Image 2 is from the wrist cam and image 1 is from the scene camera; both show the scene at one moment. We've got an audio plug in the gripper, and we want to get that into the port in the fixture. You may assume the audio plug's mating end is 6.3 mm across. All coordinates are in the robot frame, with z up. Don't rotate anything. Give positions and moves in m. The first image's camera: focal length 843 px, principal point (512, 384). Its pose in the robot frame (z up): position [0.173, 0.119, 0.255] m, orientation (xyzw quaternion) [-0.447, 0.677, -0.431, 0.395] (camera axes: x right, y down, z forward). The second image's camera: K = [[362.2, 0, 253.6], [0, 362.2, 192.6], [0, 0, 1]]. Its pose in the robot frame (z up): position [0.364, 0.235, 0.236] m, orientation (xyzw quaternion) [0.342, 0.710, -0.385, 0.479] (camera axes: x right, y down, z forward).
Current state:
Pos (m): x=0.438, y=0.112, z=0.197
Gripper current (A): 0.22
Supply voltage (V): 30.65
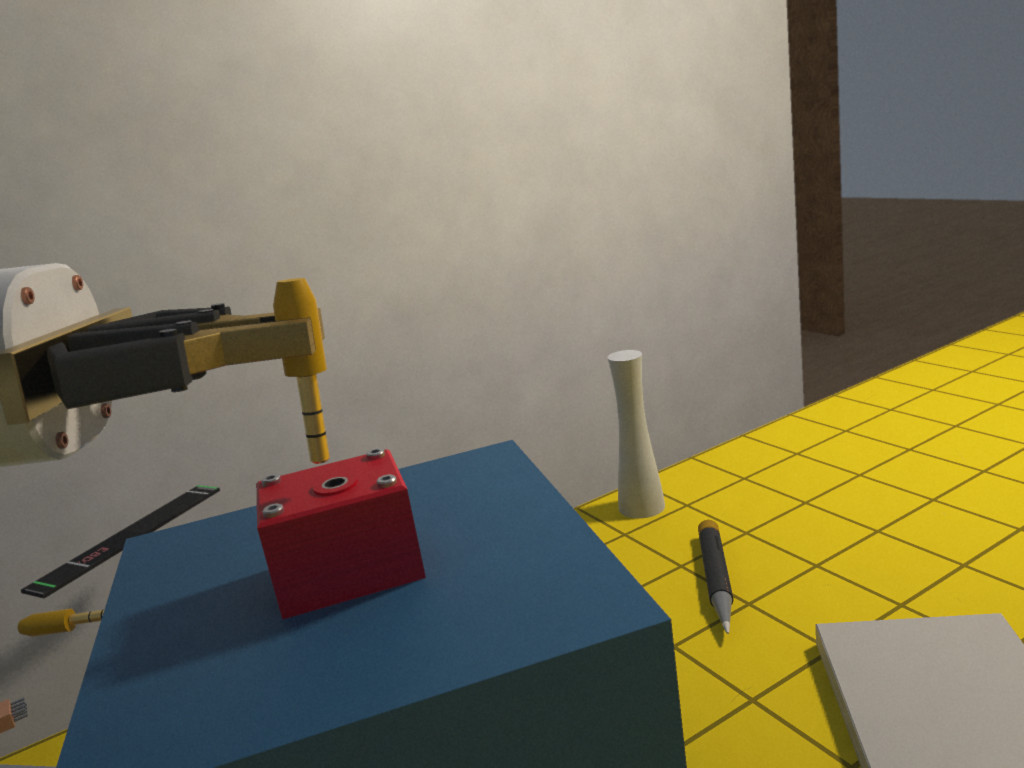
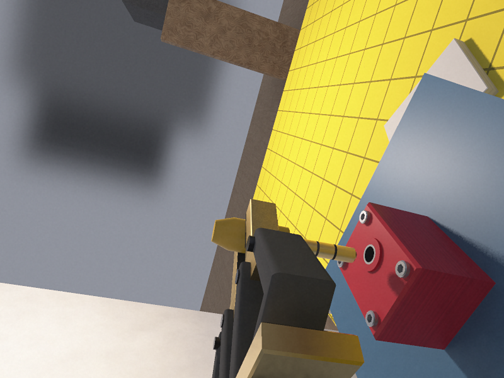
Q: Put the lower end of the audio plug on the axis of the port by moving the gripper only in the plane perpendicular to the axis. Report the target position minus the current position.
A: x=0.000, y=-0.003, z=0.000

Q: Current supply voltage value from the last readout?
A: 30.65 V
